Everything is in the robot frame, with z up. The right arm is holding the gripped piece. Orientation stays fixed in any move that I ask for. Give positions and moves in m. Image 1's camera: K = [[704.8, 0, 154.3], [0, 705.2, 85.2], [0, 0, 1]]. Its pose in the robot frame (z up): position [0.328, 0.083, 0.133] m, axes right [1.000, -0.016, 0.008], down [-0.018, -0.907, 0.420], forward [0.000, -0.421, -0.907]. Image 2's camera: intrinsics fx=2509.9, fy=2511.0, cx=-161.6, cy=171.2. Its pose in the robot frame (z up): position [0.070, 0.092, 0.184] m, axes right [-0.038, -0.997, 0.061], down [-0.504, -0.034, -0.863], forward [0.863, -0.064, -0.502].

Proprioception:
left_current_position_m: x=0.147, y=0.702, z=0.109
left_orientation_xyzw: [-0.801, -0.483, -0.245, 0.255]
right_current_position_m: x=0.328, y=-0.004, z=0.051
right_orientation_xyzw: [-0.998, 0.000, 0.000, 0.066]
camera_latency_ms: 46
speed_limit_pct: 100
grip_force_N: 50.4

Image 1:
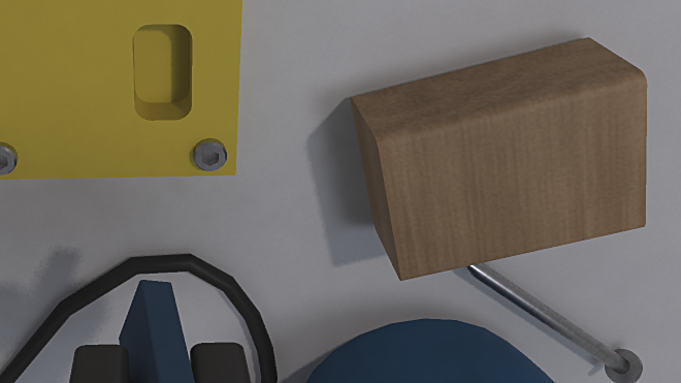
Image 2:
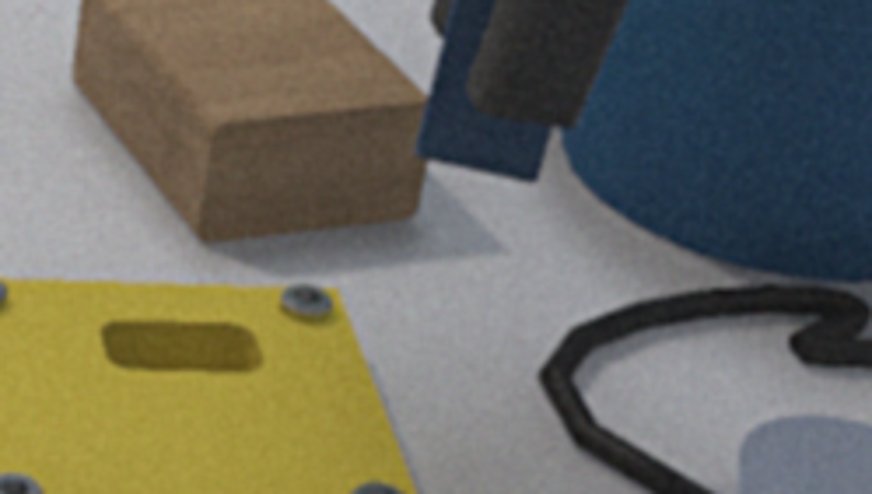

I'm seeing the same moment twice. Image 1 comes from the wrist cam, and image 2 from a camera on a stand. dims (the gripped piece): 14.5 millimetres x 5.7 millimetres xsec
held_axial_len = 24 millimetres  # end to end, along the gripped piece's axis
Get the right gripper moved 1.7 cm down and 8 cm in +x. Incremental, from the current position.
x=0.080, y=0.000, z=-0.017
